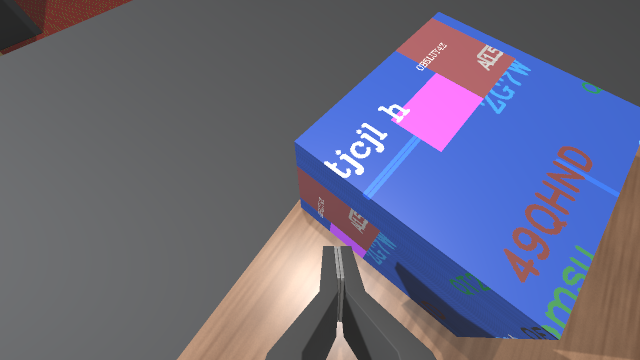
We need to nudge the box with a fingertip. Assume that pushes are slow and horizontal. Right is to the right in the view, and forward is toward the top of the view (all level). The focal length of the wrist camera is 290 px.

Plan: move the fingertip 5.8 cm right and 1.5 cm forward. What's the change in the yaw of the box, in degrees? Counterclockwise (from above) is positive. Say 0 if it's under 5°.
18

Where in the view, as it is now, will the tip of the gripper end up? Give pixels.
(454, 235)

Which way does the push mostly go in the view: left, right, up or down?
right

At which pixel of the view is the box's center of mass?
(447, 168)

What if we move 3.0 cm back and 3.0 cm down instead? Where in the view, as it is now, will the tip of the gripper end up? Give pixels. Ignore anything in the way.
(333, 340)

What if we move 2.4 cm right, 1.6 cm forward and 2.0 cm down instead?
(377, 244)

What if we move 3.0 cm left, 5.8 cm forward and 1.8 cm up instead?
(275, 137)

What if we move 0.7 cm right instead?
(352, 267)
